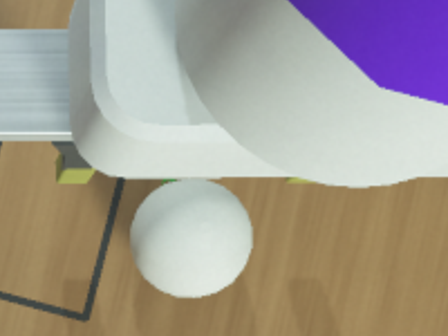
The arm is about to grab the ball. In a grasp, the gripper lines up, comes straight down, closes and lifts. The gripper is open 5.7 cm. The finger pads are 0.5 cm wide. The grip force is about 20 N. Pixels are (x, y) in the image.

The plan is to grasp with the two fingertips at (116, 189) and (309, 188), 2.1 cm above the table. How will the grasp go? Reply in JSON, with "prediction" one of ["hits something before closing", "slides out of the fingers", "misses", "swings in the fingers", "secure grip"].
{"prediction": "slides out of the fingers"}
